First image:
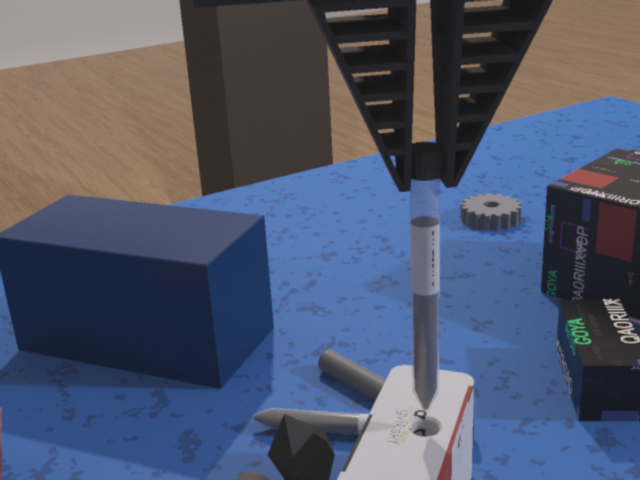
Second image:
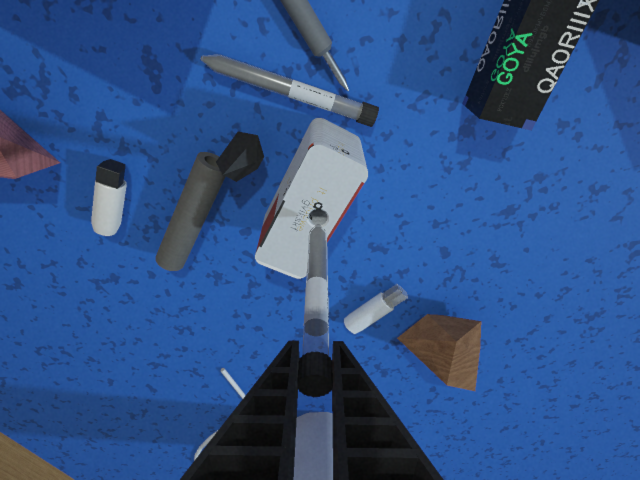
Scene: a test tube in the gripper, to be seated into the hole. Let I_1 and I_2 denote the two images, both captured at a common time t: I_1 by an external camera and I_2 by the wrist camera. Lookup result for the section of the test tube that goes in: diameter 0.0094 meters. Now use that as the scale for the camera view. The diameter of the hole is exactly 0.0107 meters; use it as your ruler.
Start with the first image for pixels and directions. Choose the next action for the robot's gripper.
It's lined up and straight, so slide it straight in.
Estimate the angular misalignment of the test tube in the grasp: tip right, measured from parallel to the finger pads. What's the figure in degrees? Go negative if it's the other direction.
0
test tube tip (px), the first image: (425, 409)
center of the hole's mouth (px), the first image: (425, 426)
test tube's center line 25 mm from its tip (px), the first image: (425, 350)
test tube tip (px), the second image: (318, 225)
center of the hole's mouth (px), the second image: (317, 218)
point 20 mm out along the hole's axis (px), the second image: (317, 238)
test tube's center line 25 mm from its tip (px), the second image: (317, 252)
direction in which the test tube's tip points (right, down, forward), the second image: [0.01, -0.55, 0.83]
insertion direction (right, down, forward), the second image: [0.01, -0.55, 0.83]
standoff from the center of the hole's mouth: 7 mm
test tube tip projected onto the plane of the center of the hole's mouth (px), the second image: (318, 218)
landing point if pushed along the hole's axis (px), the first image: (425, 426)
